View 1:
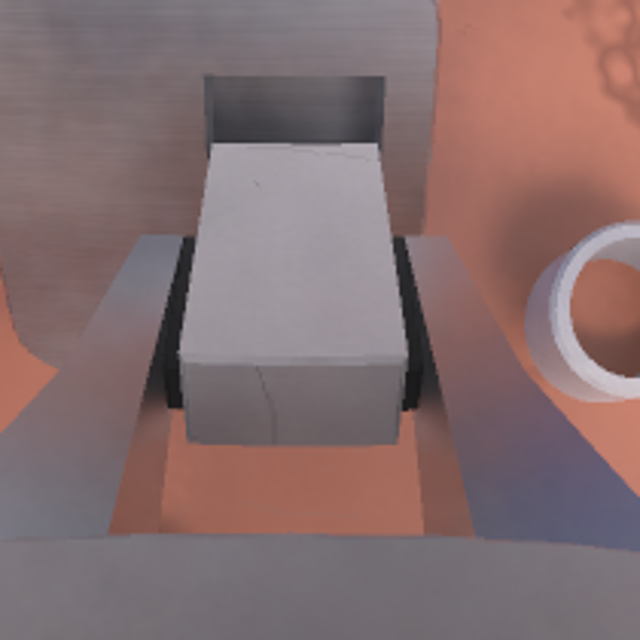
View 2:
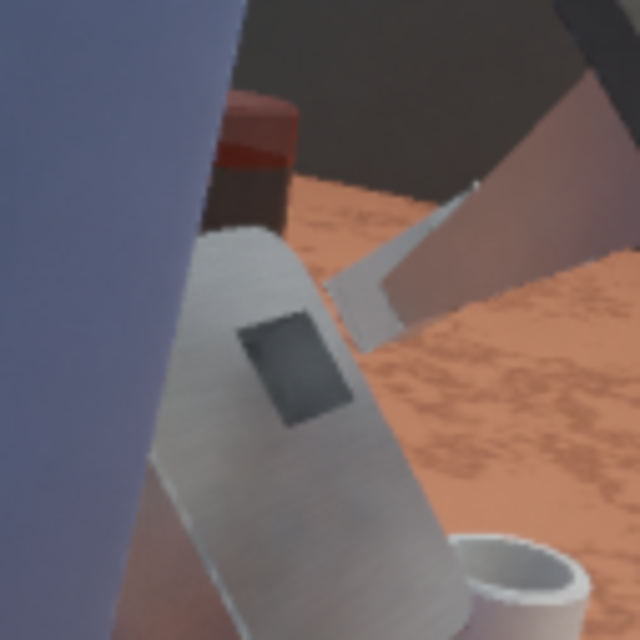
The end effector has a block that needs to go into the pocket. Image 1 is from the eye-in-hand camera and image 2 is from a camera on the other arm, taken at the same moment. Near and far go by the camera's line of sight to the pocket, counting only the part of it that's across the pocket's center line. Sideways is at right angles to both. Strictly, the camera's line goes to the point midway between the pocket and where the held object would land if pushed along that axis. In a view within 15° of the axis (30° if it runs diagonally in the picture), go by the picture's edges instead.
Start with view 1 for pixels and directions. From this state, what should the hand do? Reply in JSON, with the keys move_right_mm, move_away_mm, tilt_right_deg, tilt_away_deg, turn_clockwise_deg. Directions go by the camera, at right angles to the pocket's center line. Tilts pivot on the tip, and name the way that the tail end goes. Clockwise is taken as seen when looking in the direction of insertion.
{"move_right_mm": 0.0, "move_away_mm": 1.4, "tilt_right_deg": 0, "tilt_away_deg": 0, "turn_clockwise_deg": 0}
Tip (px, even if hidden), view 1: (294, 184)
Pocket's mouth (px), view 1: (294, 131)
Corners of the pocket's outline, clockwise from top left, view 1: (203, 75), (385, 75), (380, 182), (207, 181)
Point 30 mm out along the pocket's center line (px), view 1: (293, 297)
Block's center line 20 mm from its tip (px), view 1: (293, 309)
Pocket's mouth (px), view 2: (297, 366)
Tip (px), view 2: (368, 312)
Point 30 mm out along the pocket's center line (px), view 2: (472, 261)
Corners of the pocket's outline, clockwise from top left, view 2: (233, 330), (307, 309), (356, 400), (286, 429)
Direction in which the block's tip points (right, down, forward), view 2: [-0.65, 0.40, 0.65]
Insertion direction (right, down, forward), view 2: [-0.65, 0.40, 0.64]
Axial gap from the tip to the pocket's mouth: 13.4 mm
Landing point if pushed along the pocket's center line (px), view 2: (292, 357)
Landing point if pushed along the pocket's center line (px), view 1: (294, 121)
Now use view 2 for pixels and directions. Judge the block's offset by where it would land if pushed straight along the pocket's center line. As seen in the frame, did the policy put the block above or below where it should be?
Above
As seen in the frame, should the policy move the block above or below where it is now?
Below
